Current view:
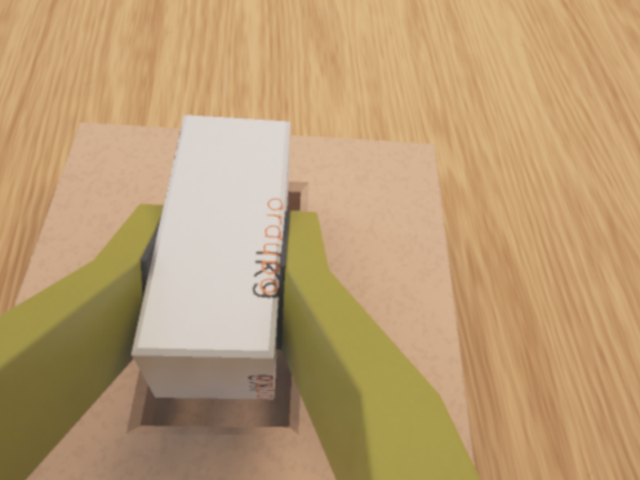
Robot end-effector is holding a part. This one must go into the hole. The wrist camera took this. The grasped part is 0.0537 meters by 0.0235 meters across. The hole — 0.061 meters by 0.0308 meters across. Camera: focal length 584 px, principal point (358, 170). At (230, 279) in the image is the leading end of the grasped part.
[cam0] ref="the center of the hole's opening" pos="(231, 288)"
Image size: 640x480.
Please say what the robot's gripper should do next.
It's lined up and straight, so guide it straight in.
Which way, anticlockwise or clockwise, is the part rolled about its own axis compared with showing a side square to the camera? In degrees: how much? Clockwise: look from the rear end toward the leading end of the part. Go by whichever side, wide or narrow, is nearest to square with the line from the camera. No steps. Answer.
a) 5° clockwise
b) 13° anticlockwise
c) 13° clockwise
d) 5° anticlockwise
c
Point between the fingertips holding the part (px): (229, 247)
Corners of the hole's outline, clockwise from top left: (185, 181), (301, 187), (289, 425), (138, 423)
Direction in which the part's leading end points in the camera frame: [-0.11, 0.60, 0.79]
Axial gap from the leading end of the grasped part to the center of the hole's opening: 5 mm
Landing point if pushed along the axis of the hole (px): (231, 289)
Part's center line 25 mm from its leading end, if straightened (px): (223, 222)
